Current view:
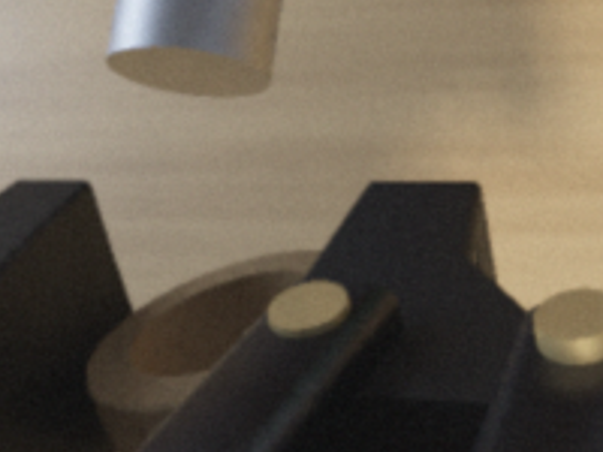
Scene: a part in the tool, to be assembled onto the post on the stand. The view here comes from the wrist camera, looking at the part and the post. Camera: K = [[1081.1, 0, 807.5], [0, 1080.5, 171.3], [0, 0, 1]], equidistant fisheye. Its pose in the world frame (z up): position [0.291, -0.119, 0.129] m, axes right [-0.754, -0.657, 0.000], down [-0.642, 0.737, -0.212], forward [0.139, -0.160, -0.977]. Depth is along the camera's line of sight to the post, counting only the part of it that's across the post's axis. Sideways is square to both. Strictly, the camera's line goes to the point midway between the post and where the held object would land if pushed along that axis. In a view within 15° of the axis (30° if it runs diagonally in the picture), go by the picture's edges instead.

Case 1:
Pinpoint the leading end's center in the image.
[225, 319]

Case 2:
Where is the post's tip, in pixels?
[188, 73]

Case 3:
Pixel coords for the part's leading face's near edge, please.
[258, 378]

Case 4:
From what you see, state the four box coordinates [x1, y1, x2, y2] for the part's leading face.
[84, 248, 372, 407]

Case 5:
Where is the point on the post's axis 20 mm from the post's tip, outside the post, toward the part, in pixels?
[162, 327]

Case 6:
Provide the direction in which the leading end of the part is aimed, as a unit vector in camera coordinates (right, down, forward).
[-0.14, -0.92, -0.37]

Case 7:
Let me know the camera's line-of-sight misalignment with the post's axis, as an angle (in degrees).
75°

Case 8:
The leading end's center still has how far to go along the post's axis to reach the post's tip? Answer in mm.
19 mm

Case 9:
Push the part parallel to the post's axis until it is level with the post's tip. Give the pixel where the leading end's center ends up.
[247, 83]

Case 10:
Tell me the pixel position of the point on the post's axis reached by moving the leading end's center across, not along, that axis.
[162, 313]

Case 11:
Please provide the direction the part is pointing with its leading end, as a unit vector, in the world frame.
[0.64, -0.53, 0.56]

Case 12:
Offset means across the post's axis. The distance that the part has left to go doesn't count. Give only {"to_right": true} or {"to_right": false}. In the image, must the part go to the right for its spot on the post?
{"to_right": false}

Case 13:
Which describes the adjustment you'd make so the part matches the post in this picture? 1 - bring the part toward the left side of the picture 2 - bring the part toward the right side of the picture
1

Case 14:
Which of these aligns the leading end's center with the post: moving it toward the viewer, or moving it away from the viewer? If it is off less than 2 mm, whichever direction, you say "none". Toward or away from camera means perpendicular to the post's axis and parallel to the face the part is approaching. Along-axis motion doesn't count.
none

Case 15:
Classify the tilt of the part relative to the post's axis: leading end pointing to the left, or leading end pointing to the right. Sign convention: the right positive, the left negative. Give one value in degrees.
-25

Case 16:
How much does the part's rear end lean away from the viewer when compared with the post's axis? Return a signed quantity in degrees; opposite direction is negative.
26

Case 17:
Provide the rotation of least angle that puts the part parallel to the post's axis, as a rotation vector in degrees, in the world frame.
[26, 22, -9]
